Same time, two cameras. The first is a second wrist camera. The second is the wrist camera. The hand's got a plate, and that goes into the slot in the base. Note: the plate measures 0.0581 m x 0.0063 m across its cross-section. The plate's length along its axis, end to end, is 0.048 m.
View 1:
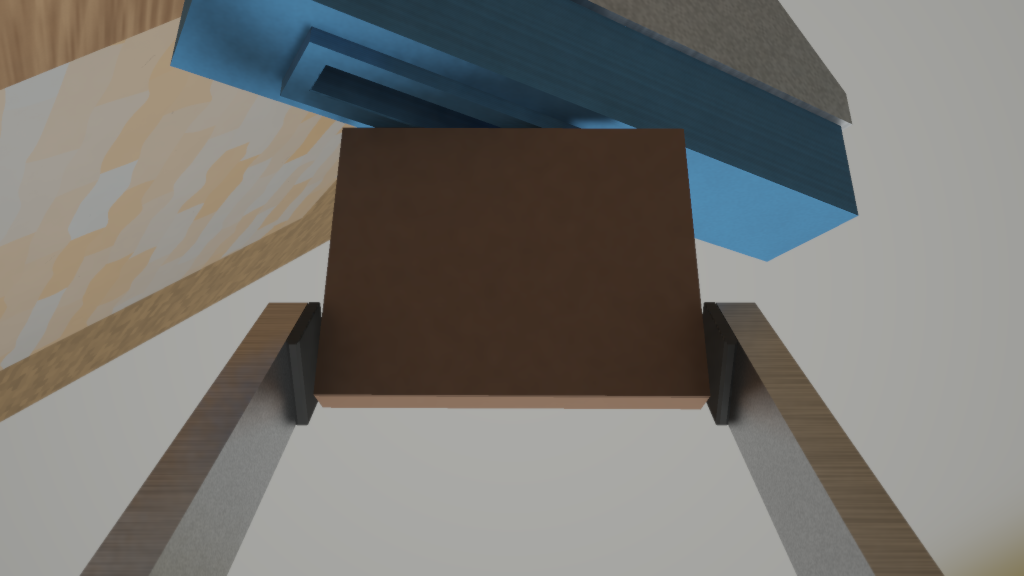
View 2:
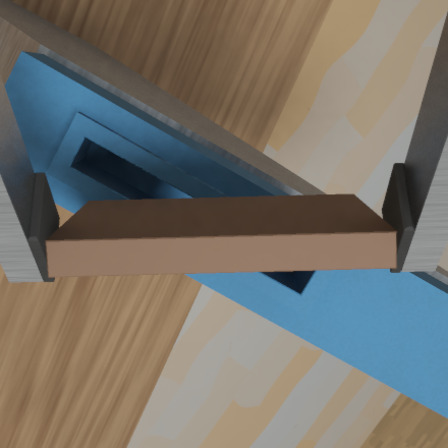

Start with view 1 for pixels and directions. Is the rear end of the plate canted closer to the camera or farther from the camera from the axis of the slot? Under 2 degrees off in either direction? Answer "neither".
neither

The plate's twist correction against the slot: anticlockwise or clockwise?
The twist correction is clockwise.

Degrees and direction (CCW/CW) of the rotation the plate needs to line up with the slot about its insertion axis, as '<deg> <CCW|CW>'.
31 CW

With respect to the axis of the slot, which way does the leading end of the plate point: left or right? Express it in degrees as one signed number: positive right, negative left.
0

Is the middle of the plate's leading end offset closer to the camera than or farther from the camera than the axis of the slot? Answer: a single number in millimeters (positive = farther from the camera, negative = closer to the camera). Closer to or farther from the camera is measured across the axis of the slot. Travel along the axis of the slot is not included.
-2
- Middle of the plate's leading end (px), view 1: (513, 138)
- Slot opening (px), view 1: (479, 135)
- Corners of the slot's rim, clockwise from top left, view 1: (325, 65), (625, 173), (602, 190), (310, 90)
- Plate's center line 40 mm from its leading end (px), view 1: (512, 355)
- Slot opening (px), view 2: (195, 217)
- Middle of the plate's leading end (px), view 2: (221, 211)
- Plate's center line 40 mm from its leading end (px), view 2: (221, 246)
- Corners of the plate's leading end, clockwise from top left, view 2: (89, 200), (353, 193), (353, 221), (90, 228)
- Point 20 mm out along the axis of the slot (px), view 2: (192, 233)
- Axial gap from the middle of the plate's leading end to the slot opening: 2 mm
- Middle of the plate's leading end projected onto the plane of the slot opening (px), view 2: (221, 210)
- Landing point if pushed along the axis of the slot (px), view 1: (513, 129)
